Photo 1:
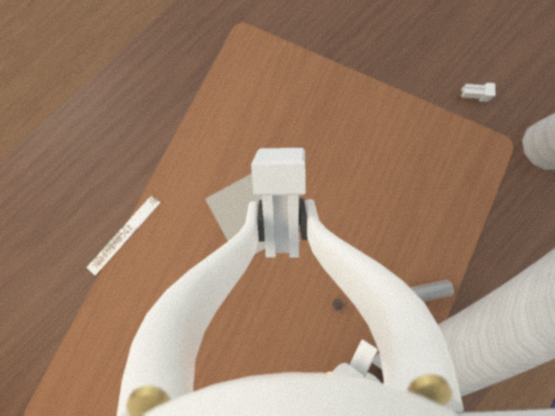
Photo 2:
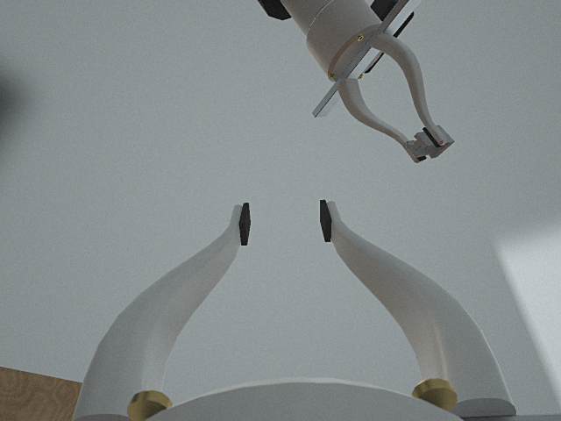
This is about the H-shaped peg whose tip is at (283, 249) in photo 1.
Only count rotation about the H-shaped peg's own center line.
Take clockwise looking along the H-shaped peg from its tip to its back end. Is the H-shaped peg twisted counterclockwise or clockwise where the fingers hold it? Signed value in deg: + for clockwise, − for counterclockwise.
-4
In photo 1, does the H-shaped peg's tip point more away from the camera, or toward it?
Away
